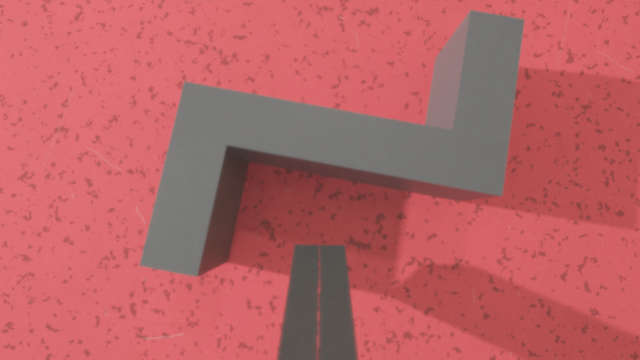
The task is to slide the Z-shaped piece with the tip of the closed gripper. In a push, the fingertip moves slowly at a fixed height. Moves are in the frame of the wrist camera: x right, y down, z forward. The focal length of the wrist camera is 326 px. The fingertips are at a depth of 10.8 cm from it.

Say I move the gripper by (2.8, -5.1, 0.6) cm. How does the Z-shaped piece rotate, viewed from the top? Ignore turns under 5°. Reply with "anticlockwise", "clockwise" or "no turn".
anticlockwise
